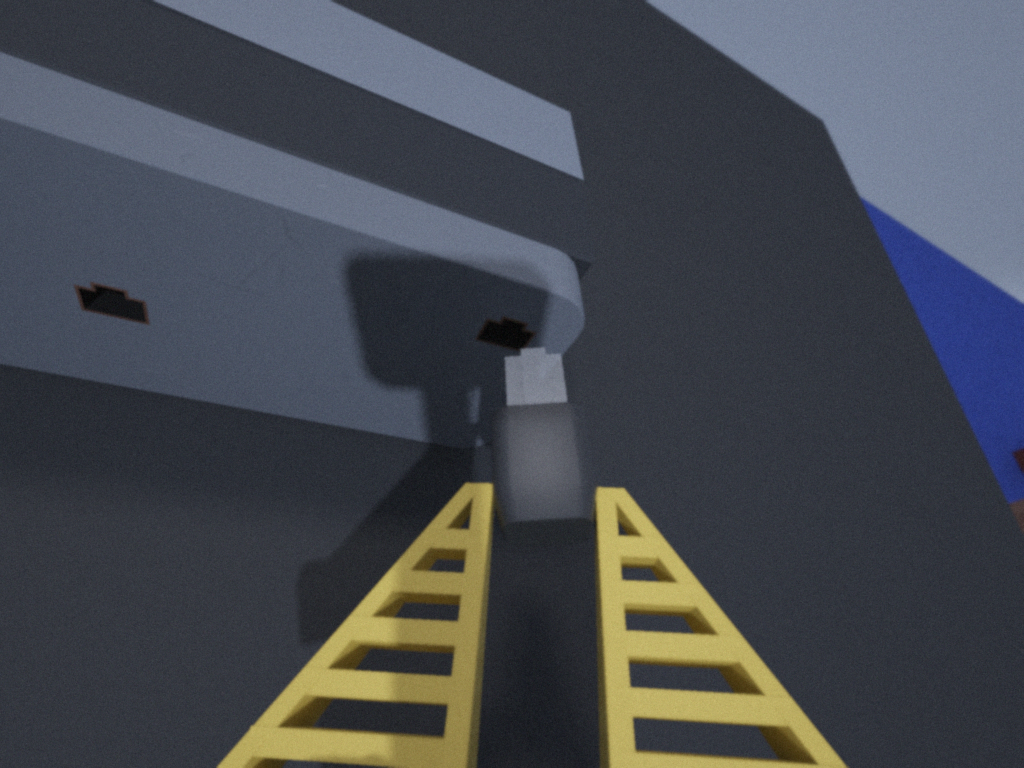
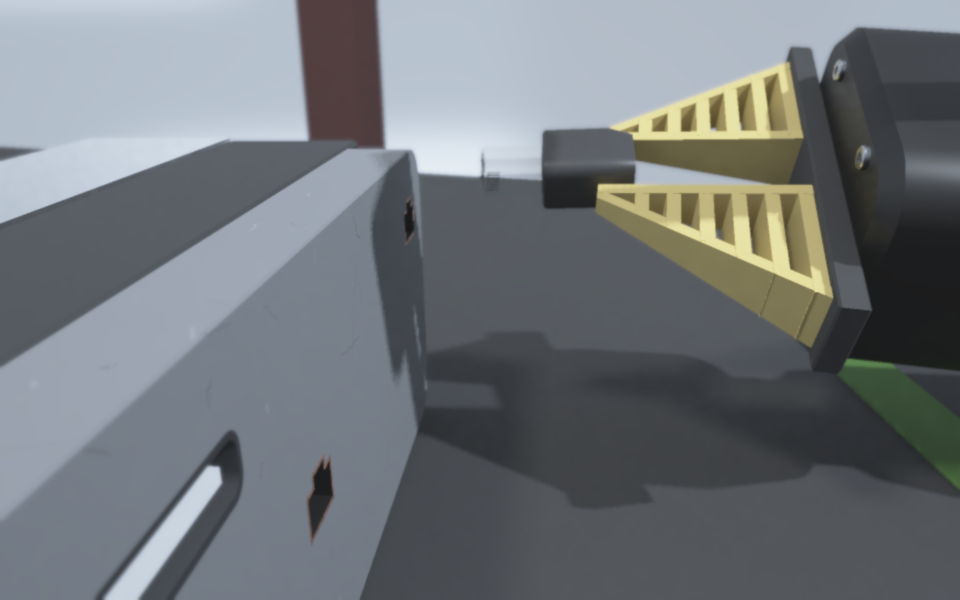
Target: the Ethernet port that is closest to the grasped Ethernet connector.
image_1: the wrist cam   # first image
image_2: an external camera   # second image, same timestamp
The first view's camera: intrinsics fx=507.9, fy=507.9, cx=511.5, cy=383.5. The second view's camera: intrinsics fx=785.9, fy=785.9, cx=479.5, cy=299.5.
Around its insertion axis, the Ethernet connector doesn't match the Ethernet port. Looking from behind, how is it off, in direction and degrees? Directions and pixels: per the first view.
Counter-clockwise by 27°
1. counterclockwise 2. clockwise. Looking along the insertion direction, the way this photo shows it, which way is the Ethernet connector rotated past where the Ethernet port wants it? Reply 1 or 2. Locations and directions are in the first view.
1
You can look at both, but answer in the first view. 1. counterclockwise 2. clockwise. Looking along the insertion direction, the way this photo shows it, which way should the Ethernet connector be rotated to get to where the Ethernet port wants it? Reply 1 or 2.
2
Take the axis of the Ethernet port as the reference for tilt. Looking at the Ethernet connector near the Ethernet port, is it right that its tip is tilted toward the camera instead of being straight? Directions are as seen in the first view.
No
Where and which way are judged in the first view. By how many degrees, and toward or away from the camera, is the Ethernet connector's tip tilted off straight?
2 degrees, away from the camera.
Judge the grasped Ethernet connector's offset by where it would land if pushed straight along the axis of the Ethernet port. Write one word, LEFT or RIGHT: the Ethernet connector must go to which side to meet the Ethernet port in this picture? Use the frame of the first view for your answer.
LEFT
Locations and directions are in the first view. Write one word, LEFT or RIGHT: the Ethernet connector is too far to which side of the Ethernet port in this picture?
RIGHT
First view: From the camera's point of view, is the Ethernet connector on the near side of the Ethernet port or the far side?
The near side.
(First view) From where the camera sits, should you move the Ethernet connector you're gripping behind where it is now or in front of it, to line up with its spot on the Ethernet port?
Behind
